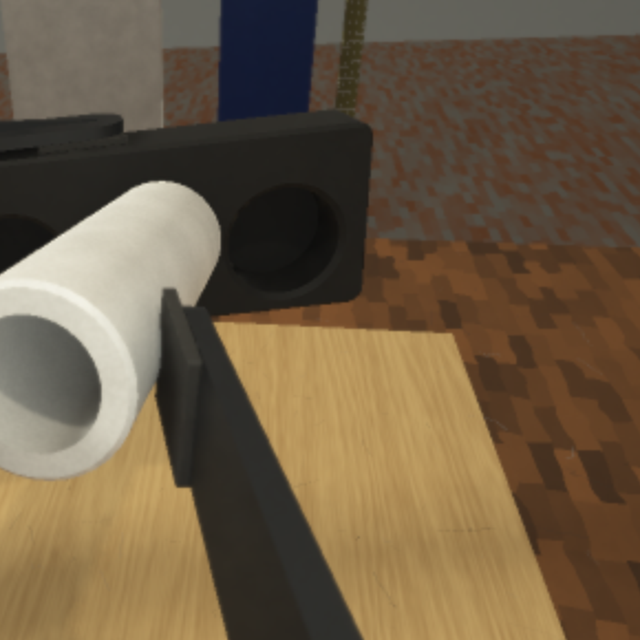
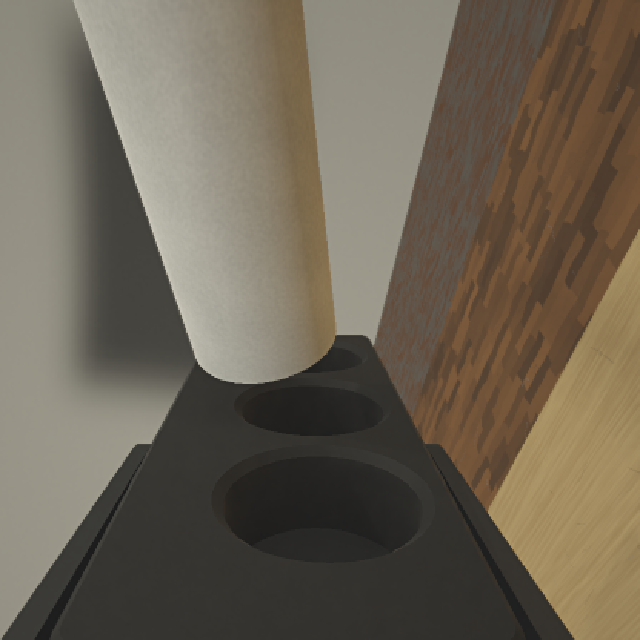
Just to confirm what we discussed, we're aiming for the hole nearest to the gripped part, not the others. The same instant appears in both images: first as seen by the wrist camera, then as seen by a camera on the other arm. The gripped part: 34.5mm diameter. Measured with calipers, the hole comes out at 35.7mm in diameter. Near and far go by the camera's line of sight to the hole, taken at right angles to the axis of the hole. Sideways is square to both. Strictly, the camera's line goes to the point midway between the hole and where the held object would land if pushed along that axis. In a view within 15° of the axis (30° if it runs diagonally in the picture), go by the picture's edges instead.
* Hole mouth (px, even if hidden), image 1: (148, 258)
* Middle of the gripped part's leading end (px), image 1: (161, 240)
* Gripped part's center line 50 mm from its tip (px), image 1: (121, 284)
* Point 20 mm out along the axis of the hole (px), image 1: (159, 282)
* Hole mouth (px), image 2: (312, 403)
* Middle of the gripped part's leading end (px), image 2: (264, 337)
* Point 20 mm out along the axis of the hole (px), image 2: (314, 324)
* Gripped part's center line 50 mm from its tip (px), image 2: (212, 100)
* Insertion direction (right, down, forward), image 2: [0.00, 0.90, 0.43]
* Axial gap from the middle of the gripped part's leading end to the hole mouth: 16.5 mm
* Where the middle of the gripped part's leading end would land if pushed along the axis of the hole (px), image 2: (266, 400)
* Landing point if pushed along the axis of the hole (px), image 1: (151, 223)
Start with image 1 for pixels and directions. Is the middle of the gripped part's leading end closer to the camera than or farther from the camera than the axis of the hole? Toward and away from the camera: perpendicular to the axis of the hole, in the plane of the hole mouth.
Closer
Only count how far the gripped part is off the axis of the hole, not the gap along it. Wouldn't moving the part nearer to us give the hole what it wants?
No
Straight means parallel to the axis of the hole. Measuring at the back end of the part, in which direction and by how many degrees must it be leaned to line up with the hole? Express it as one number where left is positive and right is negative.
-15°
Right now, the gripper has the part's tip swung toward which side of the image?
Right
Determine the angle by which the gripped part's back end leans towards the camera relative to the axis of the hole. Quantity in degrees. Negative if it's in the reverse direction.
16
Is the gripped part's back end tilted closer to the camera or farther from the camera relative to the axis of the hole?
Closer
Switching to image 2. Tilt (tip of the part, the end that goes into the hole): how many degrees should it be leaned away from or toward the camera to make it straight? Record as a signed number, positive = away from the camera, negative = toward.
-20°
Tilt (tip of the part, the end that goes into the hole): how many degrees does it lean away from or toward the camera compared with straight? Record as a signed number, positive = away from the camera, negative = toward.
20°
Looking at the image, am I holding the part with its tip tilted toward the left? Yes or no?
No
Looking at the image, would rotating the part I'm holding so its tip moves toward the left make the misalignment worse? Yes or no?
No
